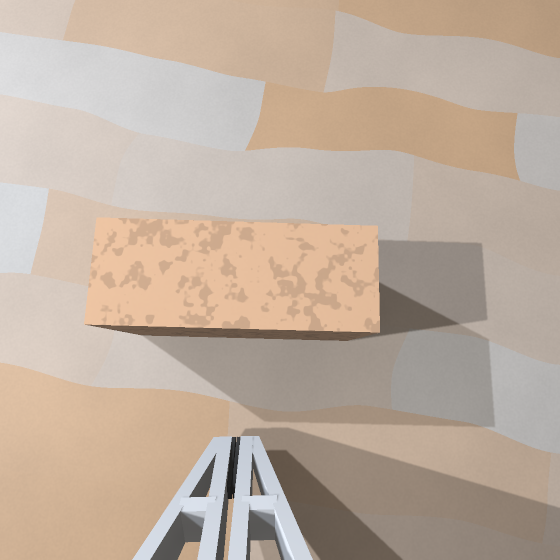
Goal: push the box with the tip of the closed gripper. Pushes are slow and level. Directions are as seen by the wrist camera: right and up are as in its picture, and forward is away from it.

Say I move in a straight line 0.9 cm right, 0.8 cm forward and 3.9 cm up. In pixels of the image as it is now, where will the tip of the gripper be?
(269, 295)

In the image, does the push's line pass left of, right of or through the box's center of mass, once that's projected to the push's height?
Right of it

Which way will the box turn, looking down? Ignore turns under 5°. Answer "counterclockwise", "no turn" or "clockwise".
counterclockwise

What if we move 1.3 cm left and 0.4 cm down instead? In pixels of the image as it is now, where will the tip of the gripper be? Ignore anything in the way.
(187, 456)
